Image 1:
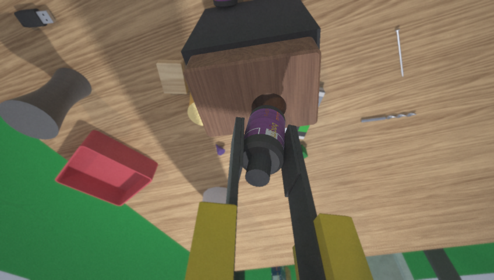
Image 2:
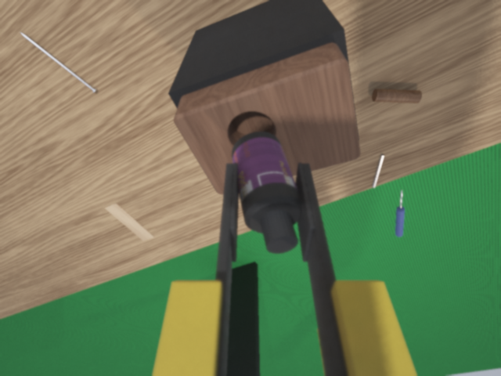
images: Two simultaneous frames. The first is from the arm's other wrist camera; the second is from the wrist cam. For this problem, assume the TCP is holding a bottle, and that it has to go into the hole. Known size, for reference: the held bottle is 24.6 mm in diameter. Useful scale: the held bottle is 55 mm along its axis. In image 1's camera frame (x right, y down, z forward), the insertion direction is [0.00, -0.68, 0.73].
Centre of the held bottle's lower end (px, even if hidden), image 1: (267, 119)
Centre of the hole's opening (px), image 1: (268, 108)
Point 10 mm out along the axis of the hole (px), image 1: (269, 116)
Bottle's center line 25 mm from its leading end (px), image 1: (263, 141)
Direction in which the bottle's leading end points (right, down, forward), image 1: [0.15, -0.59, 0.79]
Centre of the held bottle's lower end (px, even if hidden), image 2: (255, 149)
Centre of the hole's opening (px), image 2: (251, 133)
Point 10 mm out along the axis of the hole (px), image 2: (251, 144)
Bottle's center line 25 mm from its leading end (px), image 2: (266, 186)
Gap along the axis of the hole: 14.1 mm
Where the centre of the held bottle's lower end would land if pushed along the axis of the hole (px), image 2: (255, 133)
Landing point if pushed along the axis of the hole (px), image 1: (266, 107)
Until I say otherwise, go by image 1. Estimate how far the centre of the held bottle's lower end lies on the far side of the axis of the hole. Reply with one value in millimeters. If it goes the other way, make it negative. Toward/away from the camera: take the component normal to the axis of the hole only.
-0.7
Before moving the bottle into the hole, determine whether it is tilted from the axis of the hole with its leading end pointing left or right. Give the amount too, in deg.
8 degrees right
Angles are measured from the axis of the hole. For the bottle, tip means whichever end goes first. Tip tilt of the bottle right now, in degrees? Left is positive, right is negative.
-8°
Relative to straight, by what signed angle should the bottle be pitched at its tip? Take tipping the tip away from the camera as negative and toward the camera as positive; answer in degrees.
+8°
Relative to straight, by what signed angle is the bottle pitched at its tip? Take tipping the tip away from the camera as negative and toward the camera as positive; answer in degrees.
-8°
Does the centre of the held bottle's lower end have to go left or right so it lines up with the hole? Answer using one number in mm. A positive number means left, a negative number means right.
-1.8
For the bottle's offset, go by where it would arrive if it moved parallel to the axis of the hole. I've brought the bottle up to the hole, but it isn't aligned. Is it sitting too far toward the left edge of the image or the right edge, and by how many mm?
The left edge, 1.8 mm
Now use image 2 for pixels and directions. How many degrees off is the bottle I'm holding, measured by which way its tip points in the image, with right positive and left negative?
-10°
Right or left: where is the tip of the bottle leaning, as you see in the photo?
left
